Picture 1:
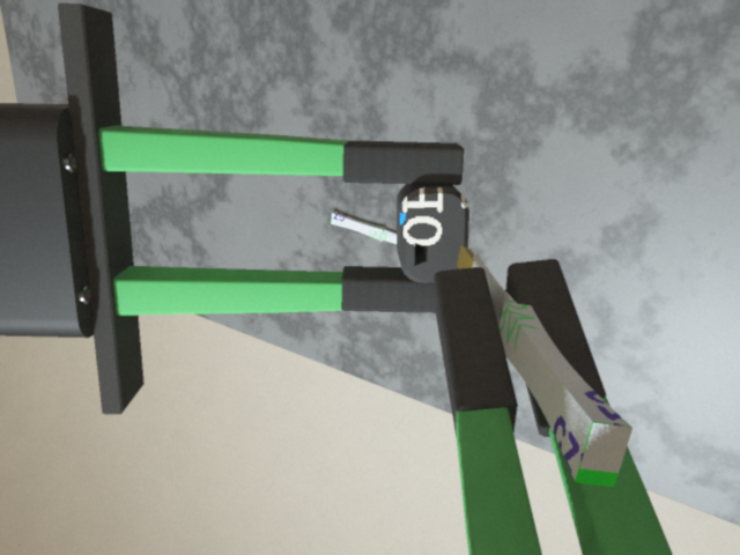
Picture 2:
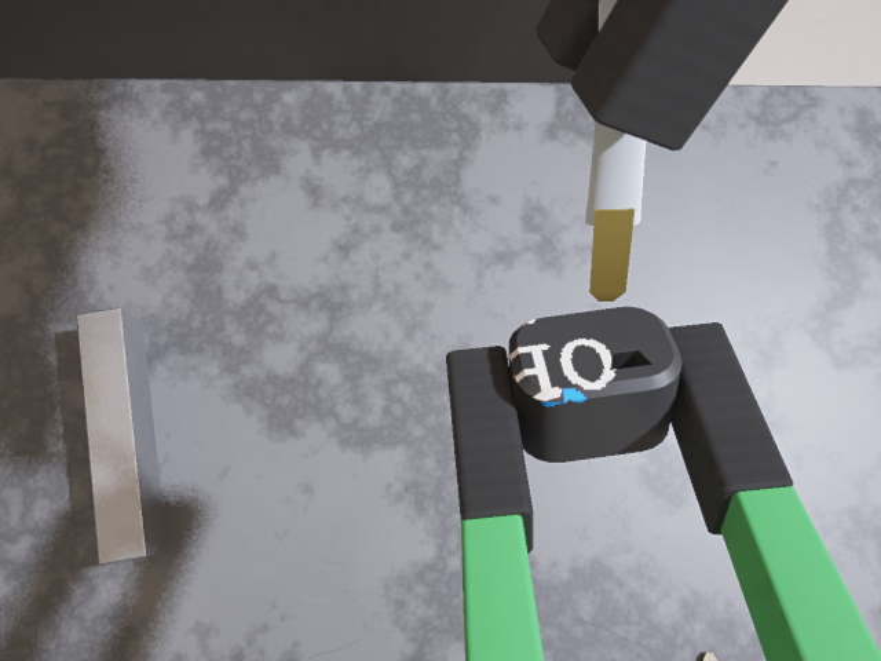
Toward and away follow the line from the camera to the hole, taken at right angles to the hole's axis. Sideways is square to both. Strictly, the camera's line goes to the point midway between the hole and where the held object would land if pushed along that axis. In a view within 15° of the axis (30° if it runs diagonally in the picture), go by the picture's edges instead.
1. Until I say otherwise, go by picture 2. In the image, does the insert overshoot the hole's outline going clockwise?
Yes.
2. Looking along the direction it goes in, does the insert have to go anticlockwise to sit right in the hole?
Yes
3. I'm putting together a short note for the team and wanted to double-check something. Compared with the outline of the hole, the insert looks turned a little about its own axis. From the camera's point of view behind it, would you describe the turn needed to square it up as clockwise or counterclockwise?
Counterclockwise
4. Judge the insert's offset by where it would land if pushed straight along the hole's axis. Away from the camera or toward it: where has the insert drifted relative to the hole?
Away from it
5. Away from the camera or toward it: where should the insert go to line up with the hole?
Toward it
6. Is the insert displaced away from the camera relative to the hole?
Yes
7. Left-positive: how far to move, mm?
-4.2 mm
